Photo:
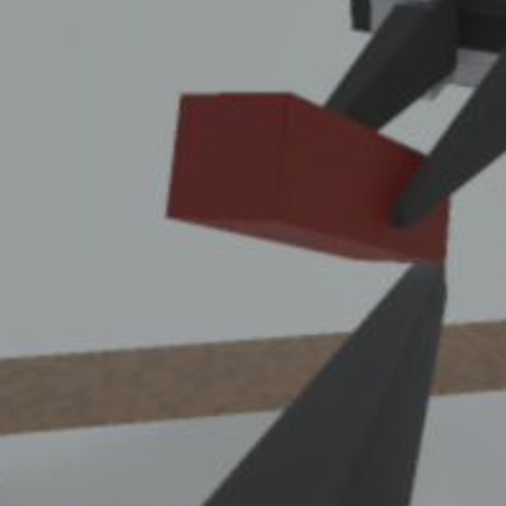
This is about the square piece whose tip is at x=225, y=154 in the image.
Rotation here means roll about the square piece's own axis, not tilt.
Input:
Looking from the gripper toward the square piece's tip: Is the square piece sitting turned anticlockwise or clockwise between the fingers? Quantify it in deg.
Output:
clockwise, 9°
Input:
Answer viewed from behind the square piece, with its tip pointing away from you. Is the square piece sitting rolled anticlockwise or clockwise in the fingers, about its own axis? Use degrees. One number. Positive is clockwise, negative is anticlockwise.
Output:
9
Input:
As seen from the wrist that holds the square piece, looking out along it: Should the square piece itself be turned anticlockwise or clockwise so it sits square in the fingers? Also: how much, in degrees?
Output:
anticlockwise, 9°
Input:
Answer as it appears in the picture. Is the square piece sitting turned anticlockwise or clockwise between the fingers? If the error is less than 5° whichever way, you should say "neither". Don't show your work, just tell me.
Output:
anticlockwise
